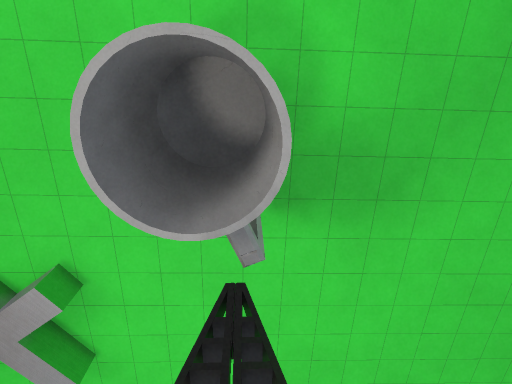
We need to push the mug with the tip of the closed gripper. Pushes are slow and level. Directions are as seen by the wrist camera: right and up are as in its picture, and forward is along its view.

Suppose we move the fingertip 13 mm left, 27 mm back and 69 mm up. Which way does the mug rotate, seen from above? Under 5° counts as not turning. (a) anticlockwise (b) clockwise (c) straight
c

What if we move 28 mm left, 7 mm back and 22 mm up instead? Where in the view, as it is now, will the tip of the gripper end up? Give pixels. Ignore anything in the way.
(182, 252)

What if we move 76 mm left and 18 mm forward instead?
(116, 280)

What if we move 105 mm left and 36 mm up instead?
(47, 226)

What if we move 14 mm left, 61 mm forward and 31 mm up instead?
(222, 223)

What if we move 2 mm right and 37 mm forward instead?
(242, 272)

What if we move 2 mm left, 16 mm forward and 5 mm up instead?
(233, 273)

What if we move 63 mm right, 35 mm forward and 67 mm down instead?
(331, 370)
